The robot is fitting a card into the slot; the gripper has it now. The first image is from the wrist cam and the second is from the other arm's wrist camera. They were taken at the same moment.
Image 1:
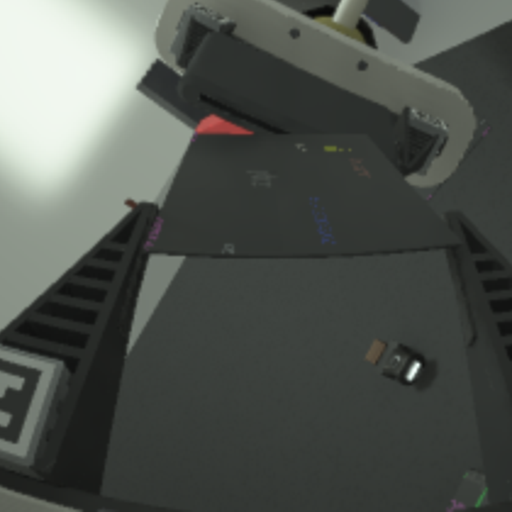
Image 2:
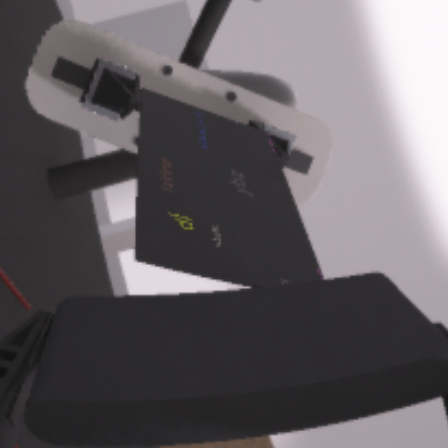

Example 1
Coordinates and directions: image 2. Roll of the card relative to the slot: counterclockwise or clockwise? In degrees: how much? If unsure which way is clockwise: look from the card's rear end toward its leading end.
Counterclockwise, 24°

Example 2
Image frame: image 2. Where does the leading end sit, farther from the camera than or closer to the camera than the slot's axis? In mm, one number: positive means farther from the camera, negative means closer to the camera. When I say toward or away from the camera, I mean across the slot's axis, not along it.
-2.5

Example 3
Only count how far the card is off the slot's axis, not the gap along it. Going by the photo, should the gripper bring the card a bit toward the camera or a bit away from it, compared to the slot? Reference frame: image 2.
A bit away from the camera, 2.5 mm.

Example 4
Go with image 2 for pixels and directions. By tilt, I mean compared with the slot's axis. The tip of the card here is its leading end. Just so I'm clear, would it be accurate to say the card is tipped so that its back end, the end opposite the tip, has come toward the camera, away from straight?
Yes
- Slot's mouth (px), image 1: [278, 132]
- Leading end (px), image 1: [280, 135]
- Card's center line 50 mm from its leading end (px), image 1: [291, 187]
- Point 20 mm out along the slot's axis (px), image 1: [271, 168]
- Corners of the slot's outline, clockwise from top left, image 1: [201, 94], [357, 161], [353, 166], [198, 100]
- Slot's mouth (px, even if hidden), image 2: [245, 304]
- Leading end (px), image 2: [241, 284]
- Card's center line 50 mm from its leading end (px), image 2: [217, 166]
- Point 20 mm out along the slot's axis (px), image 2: [233, 268]
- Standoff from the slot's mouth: 5.4 mm
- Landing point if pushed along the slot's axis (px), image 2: [245, 295]
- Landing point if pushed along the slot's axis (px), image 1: [282, 126]

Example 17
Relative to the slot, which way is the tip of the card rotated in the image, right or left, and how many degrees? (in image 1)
Left, 5 degrees
